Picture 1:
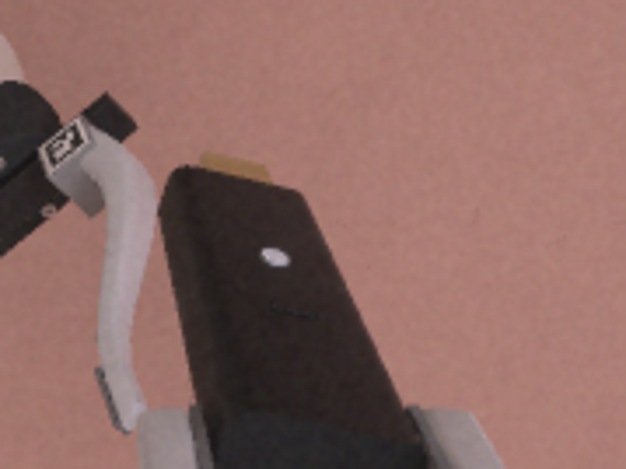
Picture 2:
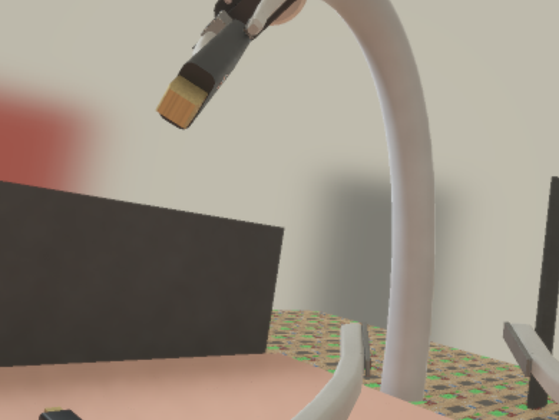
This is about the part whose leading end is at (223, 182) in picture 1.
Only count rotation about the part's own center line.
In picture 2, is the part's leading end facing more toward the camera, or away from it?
Toward
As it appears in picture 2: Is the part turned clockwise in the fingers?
No
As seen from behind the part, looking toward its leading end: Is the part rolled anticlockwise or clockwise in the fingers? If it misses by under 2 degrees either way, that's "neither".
Clockwise
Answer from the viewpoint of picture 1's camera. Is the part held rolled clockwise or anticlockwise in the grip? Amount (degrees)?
14 degrees clockwise
